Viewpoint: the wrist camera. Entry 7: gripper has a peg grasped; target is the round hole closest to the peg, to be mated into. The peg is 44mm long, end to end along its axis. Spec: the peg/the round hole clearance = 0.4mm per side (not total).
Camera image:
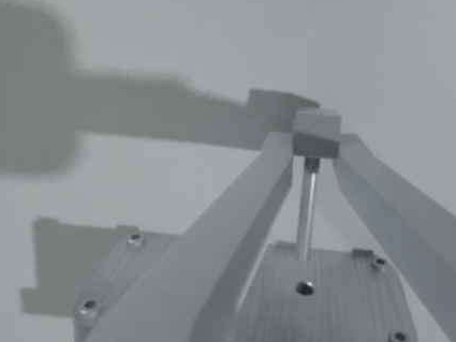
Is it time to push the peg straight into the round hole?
Not yet. Tilt the peg's tail end 9° nearer to the camera, pivoting on its leading end. Shift the peg 2 mm to the right and 1 mm nearer to the camera. Then guide it straight in.
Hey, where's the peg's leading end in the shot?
(301, 259)
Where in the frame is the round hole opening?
(305, 288)
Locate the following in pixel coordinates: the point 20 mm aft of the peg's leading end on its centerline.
(308, 193)
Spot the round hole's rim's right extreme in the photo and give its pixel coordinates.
(314, 289)
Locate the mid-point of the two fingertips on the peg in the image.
(312, 148)
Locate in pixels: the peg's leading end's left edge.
(295, 259)
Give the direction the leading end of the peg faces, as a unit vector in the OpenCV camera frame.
[-0.10, 0.99, 0.09]
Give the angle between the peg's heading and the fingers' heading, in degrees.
98
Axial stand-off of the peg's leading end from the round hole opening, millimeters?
8 mm
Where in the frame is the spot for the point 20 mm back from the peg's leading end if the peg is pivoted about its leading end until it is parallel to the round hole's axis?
(308, 197)
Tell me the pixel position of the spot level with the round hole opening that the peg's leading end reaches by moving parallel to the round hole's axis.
(299, 284)
